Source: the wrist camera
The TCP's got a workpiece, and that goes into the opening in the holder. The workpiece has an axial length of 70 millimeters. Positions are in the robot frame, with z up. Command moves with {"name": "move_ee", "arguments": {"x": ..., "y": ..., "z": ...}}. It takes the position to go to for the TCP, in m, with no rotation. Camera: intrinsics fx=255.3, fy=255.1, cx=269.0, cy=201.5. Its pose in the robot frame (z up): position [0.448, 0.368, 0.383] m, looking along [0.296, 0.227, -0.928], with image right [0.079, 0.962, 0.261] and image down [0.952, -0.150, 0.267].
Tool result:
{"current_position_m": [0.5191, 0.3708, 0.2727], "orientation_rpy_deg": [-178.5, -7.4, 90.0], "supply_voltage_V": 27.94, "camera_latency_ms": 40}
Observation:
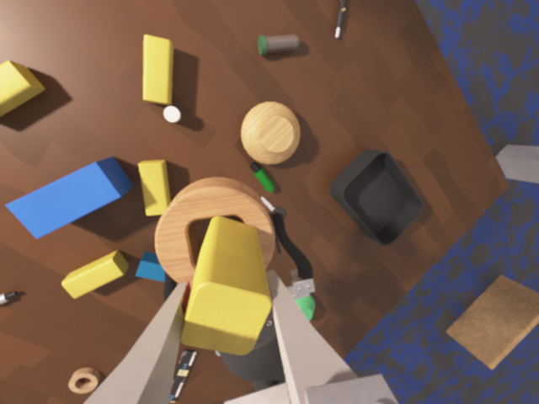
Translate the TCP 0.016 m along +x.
{"name": "move_ee", "arguments": {"x": 0.5351, "y": 0.3708, "z": 0.2727}}
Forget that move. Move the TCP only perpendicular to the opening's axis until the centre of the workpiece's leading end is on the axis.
{"name": "move_ee", "arguments": {"x": 0.5204, "y": 0.3644, "z": 0.2718}}
